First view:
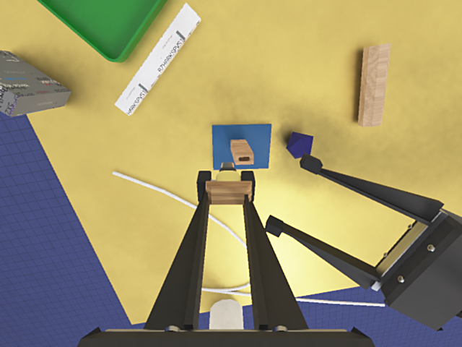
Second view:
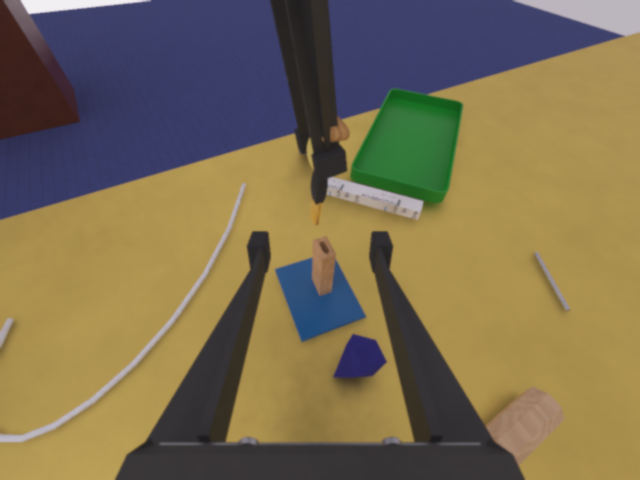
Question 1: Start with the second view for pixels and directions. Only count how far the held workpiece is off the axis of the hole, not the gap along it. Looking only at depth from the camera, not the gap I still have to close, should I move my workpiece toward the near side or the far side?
Toward the near side.
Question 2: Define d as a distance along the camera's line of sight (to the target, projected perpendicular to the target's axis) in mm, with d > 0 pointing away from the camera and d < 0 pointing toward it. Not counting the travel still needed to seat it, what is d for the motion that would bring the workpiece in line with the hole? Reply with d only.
-16.5
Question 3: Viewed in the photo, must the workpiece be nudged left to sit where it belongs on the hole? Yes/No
No
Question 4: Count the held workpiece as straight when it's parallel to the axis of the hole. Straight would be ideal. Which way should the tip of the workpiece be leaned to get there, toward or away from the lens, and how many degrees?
Away from the lens, 6°
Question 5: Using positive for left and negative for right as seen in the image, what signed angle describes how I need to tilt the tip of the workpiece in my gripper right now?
-4°
